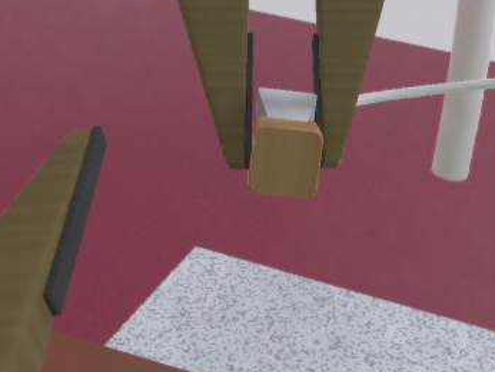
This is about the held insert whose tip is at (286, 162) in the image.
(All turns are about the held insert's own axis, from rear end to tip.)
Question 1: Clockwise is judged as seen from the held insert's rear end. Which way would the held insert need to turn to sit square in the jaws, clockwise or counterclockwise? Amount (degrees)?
Clockwise, 6 degrees
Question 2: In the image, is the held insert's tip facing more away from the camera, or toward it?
Toward
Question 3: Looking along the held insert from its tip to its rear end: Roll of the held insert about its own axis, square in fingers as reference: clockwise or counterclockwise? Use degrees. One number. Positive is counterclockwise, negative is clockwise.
-6
